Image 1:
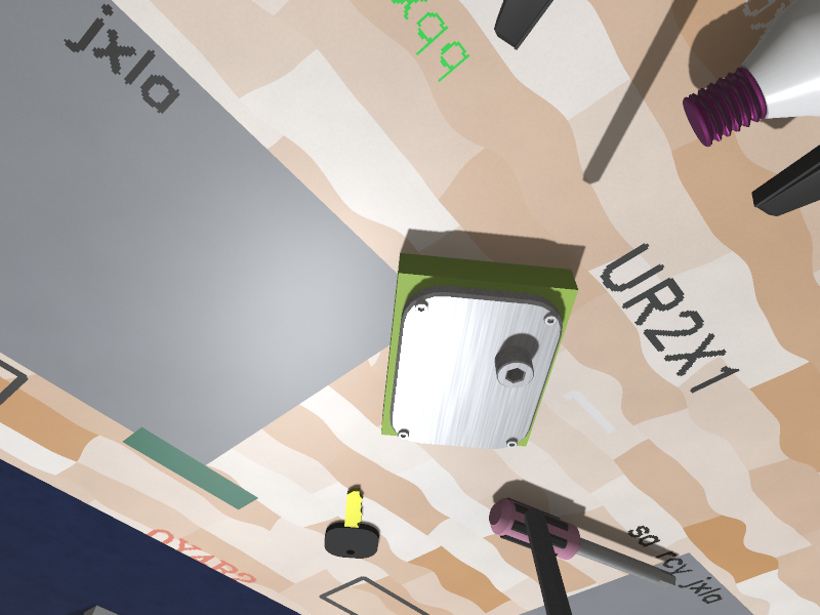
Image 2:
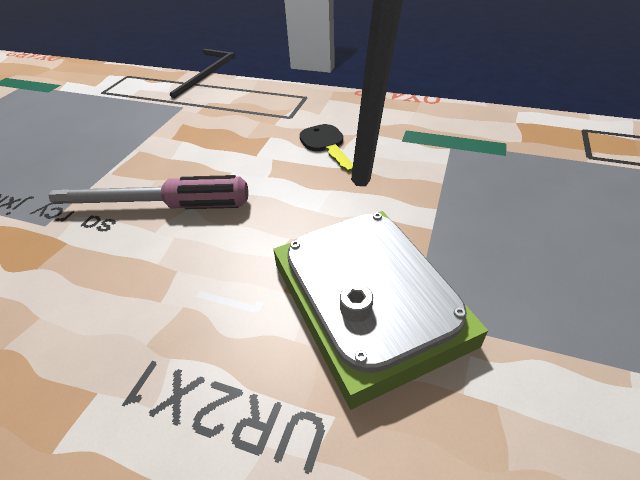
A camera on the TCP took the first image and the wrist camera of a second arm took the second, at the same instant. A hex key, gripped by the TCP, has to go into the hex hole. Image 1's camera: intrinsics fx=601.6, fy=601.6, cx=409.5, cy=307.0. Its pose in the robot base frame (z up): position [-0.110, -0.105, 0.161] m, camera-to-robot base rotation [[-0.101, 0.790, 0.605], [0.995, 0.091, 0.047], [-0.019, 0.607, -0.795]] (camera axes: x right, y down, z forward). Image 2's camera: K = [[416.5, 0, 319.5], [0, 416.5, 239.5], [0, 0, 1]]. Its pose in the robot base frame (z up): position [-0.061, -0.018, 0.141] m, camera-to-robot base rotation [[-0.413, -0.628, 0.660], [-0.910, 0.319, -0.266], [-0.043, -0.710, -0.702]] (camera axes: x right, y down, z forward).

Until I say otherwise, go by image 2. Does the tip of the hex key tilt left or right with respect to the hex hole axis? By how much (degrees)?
5 degrees left

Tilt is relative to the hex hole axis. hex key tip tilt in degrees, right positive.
-5

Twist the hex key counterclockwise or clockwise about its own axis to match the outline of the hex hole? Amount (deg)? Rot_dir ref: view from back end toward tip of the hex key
5 degrees clockwise

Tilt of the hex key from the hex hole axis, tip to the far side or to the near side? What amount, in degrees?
10 degrees to the far side

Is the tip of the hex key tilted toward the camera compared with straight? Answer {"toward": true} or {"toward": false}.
{"toward": false}

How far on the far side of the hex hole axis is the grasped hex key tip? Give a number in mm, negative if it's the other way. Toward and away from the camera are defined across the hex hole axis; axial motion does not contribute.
1.8

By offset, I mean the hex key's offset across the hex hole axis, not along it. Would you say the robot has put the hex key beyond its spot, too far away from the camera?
Yes

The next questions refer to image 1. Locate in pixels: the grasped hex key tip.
(533, 514)

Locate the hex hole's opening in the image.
(515, 375)

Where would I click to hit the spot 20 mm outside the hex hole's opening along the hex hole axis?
(523, 424)

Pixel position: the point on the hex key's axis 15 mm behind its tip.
(546, 564)

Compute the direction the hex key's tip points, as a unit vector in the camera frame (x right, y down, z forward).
[-0.01, -0.45, 0.89]

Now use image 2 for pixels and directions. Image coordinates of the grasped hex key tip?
(360, 180)

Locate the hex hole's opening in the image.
(356, 296)

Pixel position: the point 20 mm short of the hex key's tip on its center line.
(369, 121)

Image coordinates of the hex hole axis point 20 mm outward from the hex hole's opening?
(357, 257)

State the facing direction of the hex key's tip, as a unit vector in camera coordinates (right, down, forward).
[-0.03, 0.58, 0.82]

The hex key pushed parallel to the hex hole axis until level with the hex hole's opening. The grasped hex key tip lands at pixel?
(357, 291)

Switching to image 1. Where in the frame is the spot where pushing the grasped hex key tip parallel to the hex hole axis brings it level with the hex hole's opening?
(511, 378)

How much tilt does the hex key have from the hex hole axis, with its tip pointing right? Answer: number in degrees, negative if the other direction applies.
-4

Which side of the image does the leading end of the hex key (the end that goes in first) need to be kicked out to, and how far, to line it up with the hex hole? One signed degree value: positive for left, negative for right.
-4°

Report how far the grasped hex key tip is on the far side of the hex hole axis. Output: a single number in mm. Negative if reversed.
1.1
